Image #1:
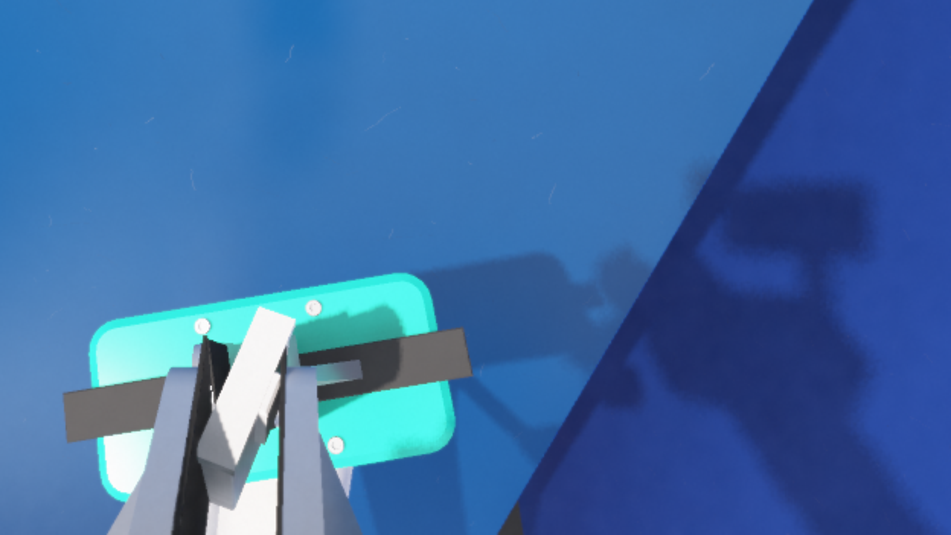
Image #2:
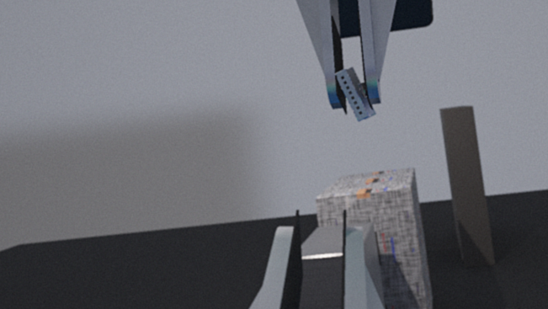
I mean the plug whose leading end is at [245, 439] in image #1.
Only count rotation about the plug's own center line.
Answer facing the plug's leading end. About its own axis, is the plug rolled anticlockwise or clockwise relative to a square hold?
anticlockwise
